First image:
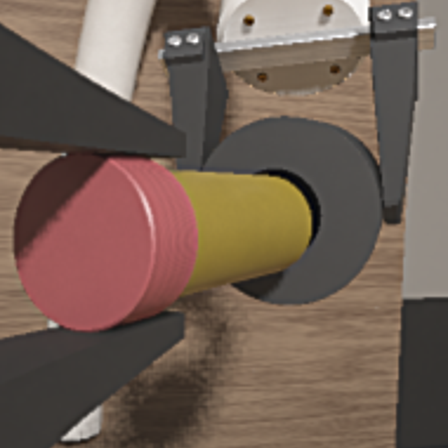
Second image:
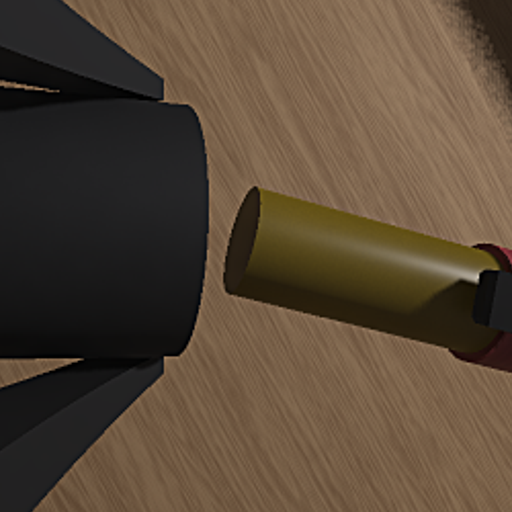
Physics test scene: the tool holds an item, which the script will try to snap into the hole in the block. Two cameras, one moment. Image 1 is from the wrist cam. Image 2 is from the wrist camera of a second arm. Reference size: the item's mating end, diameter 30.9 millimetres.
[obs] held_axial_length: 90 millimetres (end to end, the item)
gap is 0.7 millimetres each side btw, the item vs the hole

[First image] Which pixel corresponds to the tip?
(266, 224)
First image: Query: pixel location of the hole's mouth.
(274, 215)
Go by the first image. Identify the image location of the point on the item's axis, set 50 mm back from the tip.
(184, 231)
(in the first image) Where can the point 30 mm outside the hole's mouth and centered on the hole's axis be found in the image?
(255, 225)
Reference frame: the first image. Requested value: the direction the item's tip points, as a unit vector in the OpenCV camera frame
[0.44, 0.00, 0.90]
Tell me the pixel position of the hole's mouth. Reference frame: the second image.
(176, 240)
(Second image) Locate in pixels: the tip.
(241, 239)
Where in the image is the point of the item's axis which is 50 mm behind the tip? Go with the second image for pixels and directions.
(401, 282)
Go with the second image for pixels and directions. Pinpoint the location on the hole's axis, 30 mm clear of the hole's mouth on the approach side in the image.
(279, 244)
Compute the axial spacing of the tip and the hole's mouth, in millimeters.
18.7 mm
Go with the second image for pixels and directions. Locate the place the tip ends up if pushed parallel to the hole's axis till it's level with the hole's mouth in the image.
(175, 237)
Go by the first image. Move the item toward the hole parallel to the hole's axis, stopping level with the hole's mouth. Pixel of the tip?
(277, 217)
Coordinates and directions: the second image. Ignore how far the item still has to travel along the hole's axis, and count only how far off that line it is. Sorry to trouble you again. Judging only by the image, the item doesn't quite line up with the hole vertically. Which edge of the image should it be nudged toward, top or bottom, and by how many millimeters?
Bottom, 0.9 mm
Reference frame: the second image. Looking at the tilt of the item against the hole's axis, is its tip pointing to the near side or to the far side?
Far side
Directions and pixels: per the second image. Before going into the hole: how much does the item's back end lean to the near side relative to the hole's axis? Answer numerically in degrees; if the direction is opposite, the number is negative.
5
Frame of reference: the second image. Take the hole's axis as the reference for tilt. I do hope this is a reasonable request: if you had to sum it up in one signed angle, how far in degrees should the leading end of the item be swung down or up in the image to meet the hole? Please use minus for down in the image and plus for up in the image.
-12°
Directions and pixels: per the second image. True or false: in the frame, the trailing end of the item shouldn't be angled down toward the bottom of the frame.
True
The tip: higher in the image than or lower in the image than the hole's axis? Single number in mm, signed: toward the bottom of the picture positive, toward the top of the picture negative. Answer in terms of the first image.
0.9
